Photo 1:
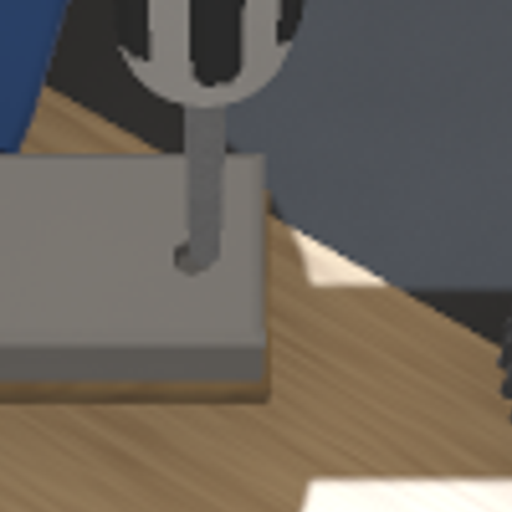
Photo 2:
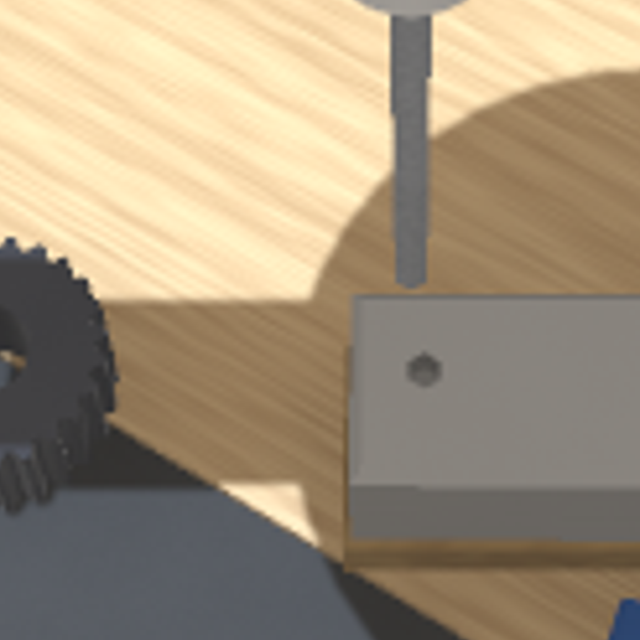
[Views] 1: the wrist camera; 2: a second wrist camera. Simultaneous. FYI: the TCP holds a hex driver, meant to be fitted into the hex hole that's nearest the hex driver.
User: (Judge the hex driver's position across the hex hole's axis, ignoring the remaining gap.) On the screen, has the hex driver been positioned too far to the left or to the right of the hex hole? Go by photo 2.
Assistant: It has been positioned too far to the left.
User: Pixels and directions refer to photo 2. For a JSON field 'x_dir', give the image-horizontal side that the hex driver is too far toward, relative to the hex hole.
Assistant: left
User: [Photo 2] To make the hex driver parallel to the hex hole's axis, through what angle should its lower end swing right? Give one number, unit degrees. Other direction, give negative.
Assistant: 0
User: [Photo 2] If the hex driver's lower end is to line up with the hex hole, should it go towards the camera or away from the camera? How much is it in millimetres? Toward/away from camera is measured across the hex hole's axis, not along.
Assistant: Towards, 4.3 mm
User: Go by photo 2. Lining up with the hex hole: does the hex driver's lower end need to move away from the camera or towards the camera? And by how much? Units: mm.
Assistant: Towards, 4.3 mm
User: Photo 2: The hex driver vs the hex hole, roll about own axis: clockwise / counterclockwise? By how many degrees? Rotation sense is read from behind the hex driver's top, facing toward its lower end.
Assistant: Unclear from this view: probably between 21° clockwise and 18° counterclockwise. A closer look or another angle would help.
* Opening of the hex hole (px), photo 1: (191, 257)
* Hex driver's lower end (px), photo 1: (204, 251)
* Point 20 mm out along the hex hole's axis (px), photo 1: (190, 204)
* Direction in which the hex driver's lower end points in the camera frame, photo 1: [0.00, 0.40, 0.92]
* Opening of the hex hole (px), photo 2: (424, 369)
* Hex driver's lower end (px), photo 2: (410, 275)
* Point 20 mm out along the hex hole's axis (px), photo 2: (425, 294)
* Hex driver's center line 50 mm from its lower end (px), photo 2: (410, 43)
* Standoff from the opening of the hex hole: 16.0 mm
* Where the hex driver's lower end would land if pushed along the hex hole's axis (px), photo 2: (410, 335)
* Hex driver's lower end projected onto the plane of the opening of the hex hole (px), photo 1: (204, 291)
